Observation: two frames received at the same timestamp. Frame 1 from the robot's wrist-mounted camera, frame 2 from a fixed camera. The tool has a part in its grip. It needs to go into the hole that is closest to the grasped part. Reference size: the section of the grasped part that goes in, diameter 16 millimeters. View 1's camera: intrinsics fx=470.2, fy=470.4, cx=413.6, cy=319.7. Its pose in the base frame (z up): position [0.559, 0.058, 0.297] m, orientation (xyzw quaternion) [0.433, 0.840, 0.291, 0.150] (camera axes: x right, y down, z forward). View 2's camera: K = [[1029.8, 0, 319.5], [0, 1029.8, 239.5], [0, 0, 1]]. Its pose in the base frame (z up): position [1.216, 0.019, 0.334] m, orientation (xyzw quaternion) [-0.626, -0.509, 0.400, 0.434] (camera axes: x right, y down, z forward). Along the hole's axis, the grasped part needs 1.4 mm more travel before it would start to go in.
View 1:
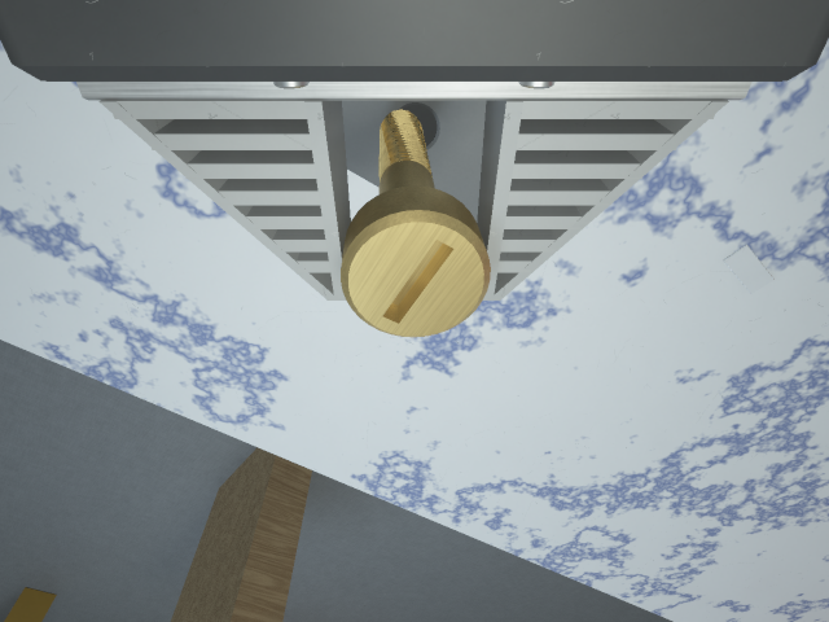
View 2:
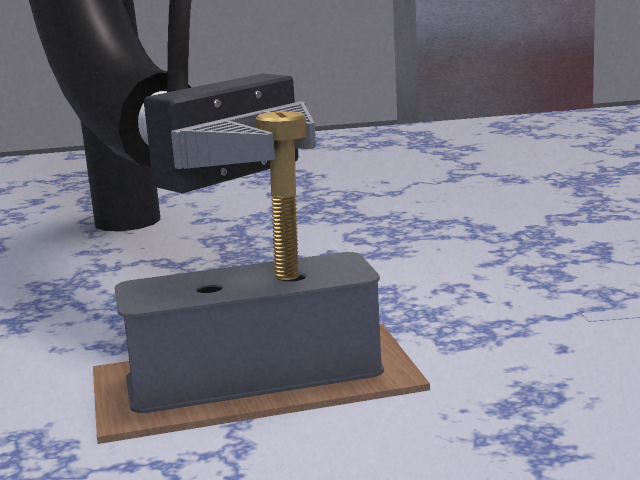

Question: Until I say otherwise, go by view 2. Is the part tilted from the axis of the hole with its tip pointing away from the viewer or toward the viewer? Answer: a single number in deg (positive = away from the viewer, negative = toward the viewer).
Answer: -2
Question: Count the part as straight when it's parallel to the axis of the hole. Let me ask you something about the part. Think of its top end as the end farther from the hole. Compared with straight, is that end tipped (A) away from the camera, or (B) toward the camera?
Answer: A
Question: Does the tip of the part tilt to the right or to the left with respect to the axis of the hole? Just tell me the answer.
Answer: Left
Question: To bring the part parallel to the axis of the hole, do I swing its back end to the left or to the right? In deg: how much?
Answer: Left, 2°
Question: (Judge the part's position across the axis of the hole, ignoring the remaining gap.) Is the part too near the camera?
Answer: Yes
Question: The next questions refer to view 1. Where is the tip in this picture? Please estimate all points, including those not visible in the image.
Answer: (400, 131)
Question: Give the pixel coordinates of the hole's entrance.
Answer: (415, 128)
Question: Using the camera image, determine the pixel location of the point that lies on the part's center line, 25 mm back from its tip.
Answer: (403, 153)
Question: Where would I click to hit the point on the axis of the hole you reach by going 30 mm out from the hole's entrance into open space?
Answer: (415, 156)
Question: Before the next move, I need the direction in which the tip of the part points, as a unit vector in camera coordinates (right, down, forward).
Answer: [-0.05, -0.61, 0.79]
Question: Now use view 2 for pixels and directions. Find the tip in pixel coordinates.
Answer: (286, 277)
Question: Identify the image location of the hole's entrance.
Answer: (292, 276)
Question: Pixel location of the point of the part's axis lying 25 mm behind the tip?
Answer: (285, 238)
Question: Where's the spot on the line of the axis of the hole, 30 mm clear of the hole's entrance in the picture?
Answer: (289, 231)
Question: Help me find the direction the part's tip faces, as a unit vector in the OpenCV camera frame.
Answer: [0.03, 0.96, 0.26]
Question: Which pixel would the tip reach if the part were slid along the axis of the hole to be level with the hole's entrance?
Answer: (286, 279)
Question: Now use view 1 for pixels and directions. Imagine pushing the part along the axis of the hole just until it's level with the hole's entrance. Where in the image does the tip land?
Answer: (401, 130)
